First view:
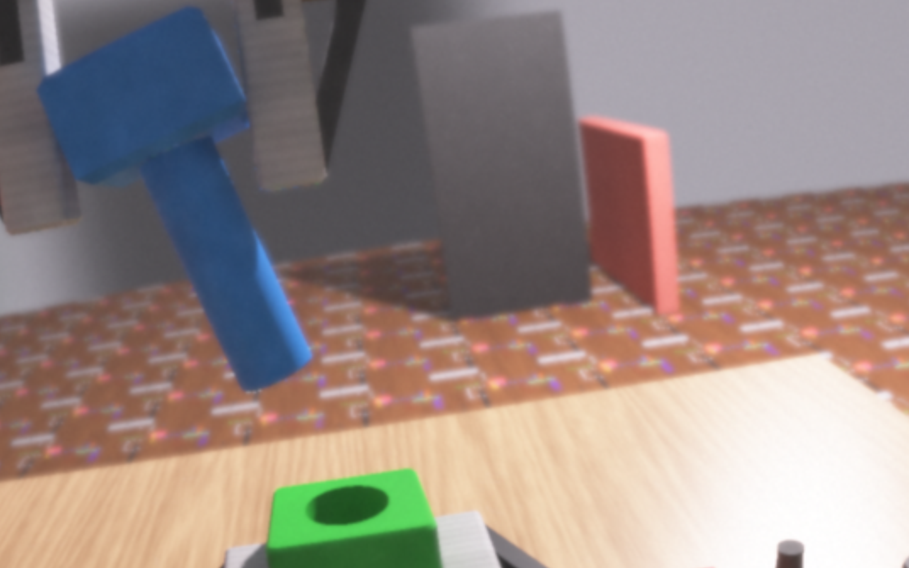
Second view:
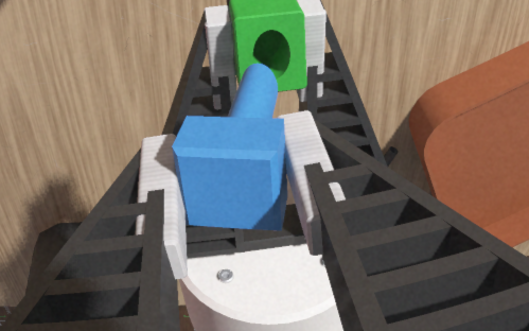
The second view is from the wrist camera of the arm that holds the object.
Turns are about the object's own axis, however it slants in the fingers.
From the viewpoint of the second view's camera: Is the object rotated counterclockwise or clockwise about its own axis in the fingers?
Clockwise
